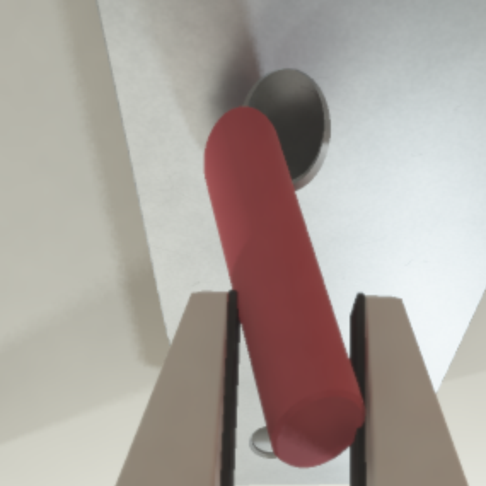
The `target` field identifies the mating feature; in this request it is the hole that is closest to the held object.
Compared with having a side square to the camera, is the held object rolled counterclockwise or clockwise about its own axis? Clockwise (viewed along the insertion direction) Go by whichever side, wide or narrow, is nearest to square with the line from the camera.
Clockwise
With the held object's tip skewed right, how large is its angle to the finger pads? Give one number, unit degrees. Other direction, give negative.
-15
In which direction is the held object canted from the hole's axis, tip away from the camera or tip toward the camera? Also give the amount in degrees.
Toward, 1°
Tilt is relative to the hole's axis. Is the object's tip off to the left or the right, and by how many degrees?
The left, 13°
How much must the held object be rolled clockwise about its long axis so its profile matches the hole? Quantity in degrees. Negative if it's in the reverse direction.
1
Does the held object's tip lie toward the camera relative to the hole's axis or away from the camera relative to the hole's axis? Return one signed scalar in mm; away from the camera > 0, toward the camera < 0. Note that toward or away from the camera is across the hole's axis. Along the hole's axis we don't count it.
1.9
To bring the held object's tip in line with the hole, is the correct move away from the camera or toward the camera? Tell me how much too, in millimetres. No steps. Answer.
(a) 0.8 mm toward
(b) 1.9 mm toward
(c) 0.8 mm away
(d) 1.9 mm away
b
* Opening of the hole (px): (284, 137)
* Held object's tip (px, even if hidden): (242, 163)
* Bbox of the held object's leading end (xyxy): [206, 107, 276, 210]
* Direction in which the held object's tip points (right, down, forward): [-0.25, -0.85, 0.47]
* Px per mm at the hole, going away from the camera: 4.4
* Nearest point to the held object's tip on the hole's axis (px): (284, 155)
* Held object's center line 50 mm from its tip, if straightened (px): (237, 436)
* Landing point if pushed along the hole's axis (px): (242, 144)
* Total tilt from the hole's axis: 13°
